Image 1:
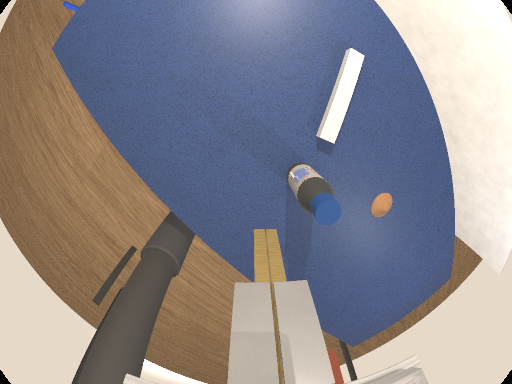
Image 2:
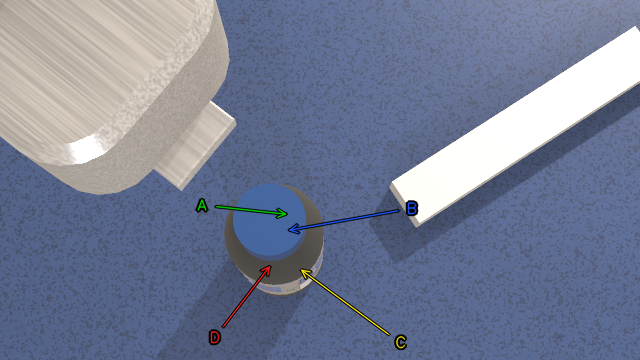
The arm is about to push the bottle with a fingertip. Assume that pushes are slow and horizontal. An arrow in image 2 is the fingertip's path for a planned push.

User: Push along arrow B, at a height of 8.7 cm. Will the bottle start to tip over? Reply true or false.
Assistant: true
